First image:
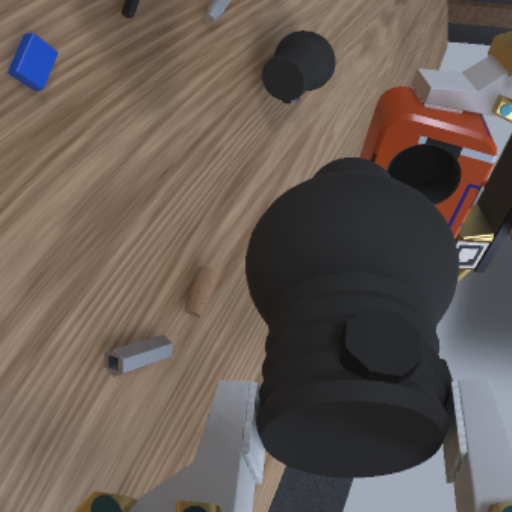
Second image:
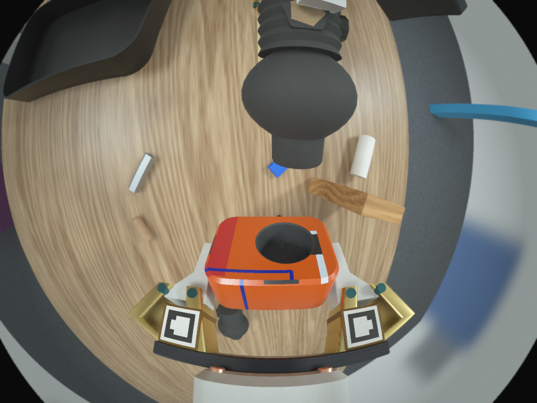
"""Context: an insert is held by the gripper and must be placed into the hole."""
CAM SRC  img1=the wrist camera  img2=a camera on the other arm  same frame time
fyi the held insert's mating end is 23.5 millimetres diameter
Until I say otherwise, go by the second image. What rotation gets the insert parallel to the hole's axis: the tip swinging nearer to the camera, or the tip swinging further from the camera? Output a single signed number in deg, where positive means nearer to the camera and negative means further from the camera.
1
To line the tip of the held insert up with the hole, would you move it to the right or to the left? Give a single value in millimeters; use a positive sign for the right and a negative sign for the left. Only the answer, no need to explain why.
-3.0
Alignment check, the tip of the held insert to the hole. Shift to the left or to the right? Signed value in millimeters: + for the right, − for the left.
-3.0
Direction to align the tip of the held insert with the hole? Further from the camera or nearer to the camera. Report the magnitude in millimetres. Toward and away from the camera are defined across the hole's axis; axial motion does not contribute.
Nearer, 26.1 mm
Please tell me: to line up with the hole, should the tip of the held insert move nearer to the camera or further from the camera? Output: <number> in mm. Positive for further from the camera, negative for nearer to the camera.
-26.1
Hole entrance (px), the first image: [423, 176]
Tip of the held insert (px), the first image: [352, 191]
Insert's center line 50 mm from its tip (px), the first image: [352, 342]
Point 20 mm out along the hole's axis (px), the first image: [430, 215]
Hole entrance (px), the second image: [285, 240]
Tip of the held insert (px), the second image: [297, 160]
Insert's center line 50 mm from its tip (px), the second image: [299, 50]
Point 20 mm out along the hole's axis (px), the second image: [287, 199]
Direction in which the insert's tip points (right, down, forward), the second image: [0.01, 0.84, 0.54]
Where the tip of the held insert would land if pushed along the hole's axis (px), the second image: [294, 206]
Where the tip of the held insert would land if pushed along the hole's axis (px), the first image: [352, 142]
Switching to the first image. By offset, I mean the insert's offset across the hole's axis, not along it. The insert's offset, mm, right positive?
-21.4 mm
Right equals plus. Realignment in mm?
21.4 mm
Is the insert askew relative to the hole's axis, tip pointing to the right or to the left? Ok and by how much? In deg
Left, 1°
